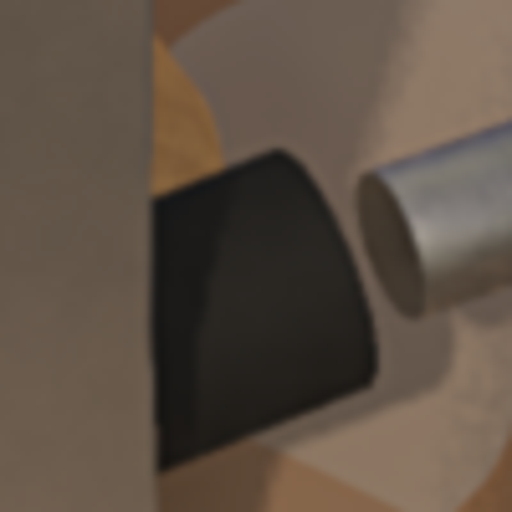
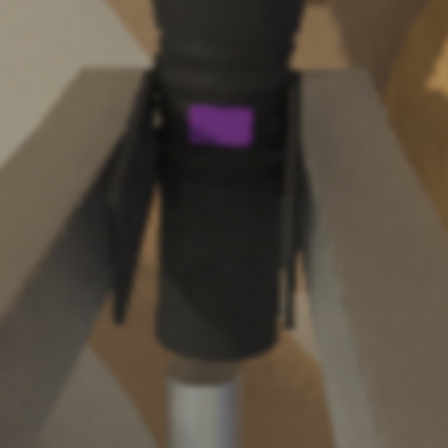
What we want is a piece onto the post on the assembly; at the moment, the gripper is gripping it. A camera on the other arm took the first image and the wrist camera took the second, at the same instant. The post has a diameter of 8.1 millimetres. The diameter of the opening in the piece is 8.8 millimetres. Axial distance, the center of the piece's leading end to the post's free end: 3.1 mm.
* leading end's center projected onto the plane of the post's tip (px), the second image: (217, 365)
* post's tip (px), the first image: (390, 246)
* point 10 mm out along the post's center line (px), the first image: (217, 307)
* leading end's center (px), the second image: (216, 339)
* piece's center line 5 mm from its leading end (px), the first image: (239, 302)
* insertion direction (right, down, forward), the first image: [0.90, -0.36, 0.25]
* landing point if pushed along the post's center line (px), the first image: (380, 248)
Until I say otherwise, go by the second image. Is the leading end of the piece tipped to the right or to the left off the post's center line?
left
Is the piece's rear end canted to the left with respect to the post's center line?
no
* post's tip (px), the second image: (203, 369)
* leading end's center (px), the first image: (326, 267)
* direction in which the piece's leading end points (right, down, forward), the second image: [-0.03, 0.97, 0.23]
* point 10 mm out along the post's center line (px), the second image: (202, 284)
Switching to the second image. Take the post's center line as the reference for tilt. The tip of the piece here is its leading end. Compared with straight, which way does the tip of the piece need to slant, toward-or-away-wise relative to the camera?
Away from the camera
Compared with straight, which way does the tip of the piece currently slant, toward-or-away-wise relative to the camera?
Toward the camera
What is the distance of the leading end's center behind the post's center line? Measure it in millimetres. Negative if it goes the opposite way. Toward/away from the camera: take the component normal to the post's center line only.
0.9
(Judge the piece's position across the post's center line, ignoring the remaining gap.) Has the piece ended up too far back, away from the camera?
Yes
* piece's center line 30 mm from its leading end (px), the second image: (226, 66)
